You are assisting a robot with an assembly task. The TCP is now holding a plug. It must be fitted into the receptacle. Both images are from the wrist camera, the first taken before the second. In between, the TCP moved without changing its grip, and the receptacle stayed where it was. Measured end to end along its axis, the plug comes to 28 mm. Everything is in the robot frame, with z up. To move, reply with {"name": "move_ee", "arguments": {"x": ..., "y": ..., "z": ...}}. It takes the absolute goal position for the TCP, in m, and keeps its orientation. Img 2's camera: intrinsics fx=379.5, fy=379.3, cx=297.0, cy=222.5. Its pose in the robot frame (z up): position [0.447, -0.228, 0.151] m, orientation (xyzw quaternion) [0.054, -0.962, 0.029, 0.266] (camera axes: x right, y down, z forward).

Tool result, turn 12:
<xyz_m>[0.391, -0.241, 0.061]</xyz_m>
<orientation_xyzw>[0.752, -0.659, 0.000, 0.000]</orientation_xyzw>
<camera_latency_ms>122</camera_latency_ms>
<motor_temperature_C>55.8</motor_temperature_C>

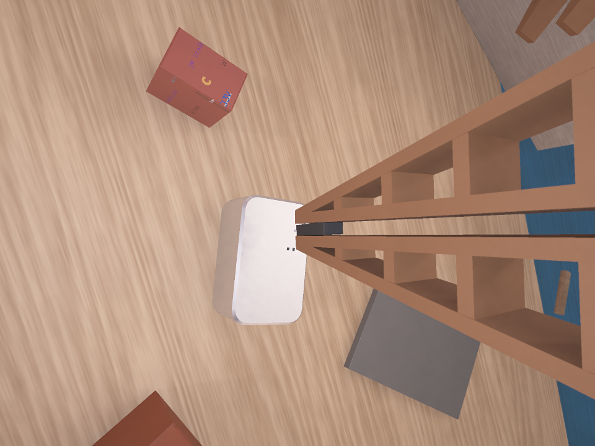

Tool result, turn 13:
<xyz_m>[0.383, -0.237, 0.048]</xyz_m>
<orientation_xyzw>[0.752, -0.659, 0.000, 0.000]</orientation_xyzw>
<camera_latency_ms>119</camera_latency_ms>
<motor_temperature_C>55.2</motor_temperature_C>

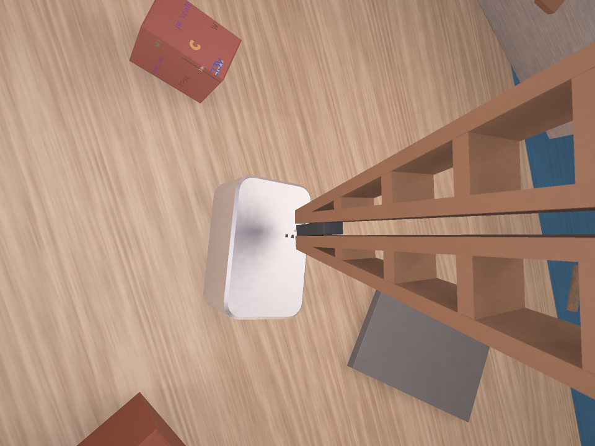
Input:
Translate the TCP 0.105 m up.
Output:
{"name": "move_ee", "arguments": {"x": 0.383, "y": -0.237, "z": 0.153}}

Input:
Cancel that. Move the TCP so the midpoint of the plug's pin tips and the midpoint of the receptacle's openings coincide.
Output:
{"name": "move_ee", "arguments": {"x": 0.382, "y": -0.235, "z": 0.041}}

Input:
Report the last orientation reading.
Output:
[0.752, -0.659, 0.000, 0.000]
